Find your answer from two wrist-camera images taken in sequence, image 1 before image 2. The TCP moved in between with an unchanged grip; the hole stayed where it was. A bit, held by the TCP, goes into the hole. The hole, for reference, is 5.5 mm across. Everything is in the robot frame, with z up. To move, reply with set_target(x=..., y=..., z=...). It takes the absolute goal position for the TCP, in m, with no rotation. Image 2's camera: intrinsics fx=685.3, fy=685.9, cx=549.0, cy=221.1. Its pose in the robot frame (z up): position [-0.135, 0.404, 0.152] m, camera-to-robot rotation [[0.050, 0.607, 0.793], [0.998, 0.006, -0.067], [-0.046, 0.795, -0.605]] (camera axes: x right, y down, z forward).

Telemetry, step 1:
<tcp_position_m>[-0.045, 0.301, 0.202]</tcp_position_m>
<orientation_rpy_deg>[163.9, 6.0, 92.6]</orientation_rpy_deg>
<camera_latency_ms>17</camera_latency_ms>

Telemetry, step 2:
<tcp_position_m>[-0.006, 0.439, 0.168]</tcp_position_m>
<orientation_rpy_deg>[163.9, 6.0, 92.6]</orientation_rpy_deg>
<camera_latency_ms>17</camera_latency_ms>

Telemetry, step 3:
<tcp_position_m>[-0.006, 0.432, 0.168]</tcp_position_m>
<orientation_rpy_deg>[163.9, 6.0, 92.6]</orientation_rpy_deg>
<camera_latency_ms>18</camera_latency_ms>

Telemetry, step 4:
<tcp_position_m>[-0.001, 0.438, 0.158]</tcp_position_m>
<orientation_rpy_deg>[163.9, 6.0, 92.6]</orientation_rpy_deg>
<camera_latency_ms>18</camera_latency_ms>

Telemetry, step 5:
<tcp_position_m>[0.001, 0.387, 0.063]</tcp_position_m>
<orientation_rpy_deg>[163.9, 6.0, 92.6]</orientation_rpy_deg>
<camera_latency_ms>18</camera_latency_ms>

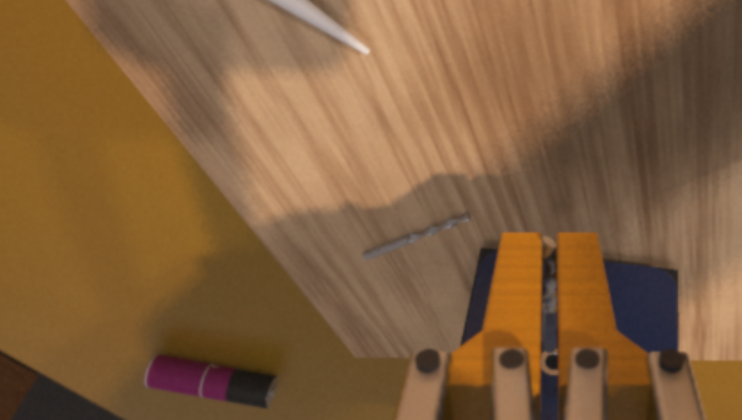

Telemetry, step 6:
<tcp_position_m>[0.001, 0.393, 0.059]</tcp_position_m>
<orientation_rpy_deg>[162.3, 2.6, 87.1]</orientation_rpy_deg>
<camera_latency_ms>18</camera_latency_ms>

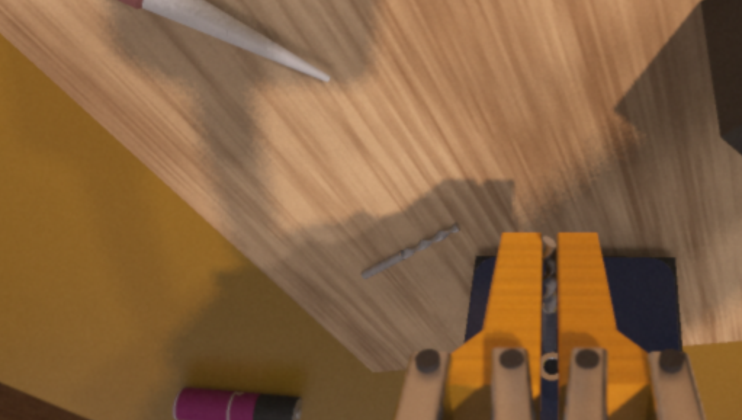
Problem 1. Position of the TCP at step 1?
[-0.045, 0.301, 0.202]
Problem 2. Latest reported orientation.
[162.3, 2.6, 87.1]
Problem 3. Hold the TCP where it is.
set_target(x=0.001, y=0.393, z=0.059)
